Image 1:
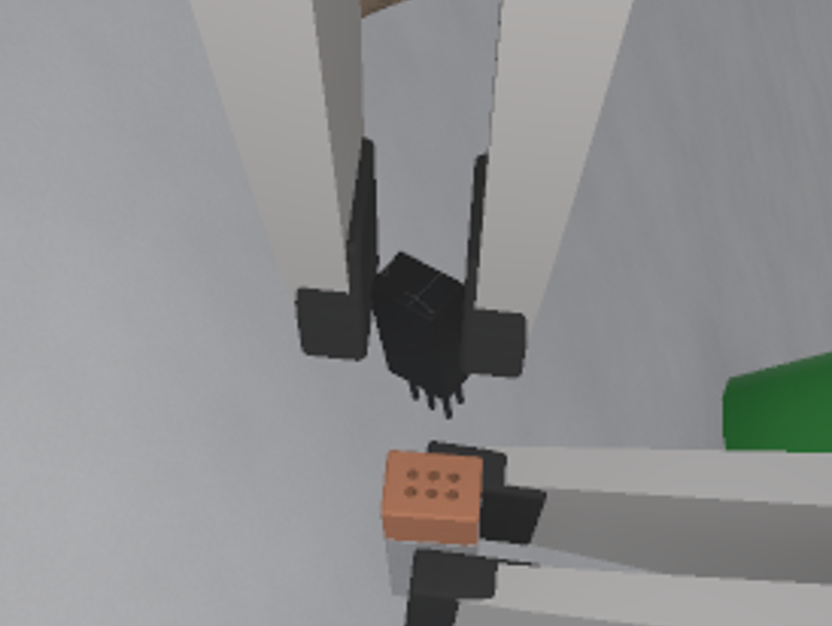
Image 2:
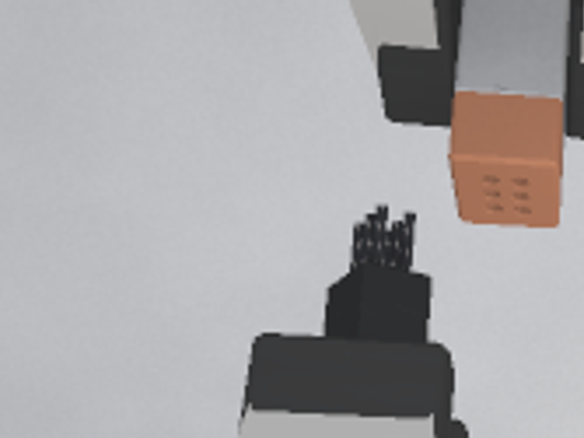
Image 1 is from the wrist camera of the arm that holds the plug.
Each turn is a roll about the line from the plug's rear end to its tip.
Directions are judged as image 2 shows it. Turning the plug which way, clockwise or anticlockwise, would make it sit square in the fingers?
anticlockwise
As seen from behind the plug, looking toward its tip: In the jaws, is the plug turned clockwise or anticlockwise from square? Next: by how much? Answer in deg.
clockwise, 32°
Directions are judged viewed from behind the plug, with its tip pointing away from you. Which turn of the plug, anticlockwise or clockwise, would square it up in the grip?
anticlockwise
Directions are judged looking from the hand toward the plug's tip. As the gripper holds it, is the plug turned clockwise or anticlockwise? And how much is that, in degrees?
clockwise, 32°
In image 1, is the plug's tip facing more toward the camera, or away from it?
away
